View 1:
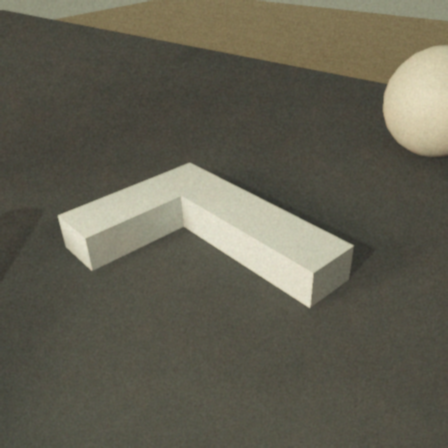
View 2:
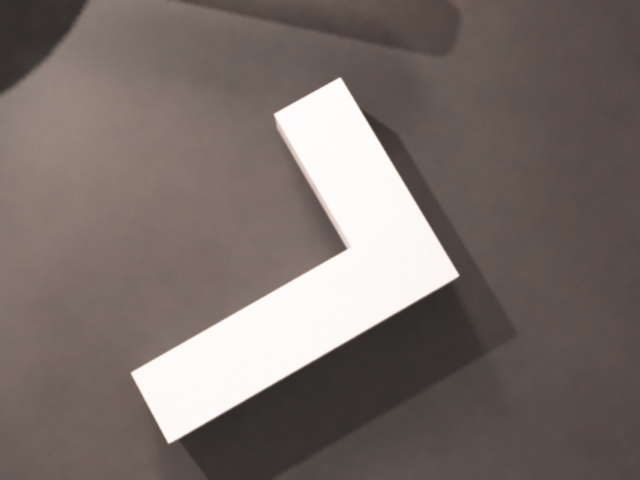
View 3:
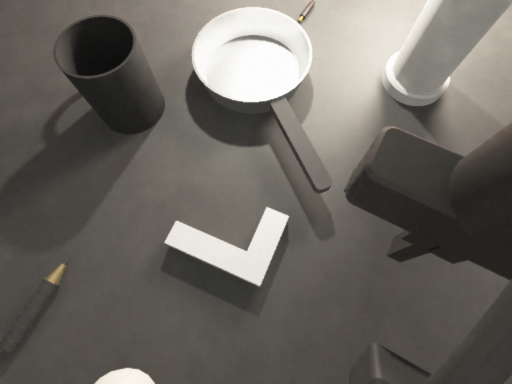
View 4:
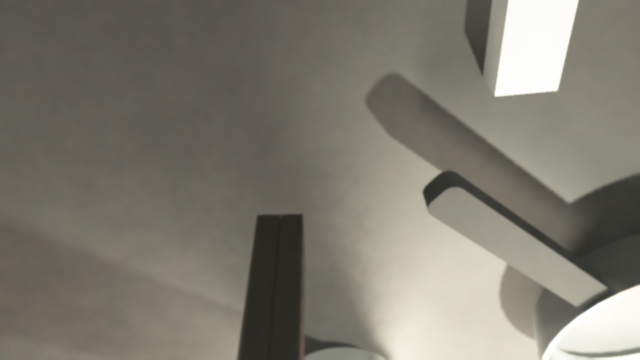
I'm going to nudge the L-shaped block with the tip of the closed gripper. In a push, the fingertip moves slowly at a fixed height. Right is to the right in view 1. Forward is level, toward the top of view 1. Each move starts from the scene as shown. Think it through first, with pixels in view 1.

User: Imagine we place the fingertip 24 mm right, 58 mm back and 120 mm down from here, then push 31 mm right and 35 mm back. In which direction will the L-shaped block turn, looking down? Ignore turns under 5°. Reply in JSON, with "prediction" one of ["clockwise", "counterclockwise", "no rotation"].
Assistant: Center of mass: (202, 223)
Path: (42, 209) to (81, 243)
Looking along the push, its line passes 55 mm right of the center of mass.
Pushing on the right turns it counterclockwise.
Answer: {"prediction": "counterclockwise"}

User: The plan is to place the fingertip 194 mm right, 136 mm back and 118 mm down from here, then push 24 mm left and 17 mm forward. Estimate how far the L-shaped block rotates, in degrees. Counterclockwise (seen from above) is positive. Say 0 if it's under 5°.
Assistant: Center of mass: (202, 223)
Path: (372, 285) to (312, 263)
Looking along the push, its line passes 1 mm left of the center of mass.
That leaves almost no lever to turn it.
Answer: 0

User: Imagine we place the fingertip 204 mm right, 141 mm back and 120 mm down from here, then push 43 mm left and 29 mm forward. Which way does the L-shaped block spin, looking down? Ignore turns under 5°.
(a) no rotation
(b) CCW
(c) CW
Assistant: Center of mass: (202, 223)
Path: (397, 296) to (289, 258)
Looking along the push, its line passes 1 mm left of the center of mass.
That leaves almost no lever to turn it.
Answer: a

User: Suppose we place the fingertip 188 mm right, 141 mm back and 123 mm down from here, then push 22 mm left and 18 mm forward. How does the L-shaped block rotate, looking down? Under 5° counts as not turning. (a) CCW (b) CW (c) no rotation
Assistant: Center of mass: (202, 223)
Path: (358, 303) to (302, 277)
Looking along the push, its line passes 2 mm left of the center of mass.
That leaves almost no lever to turn it.
Answer: c
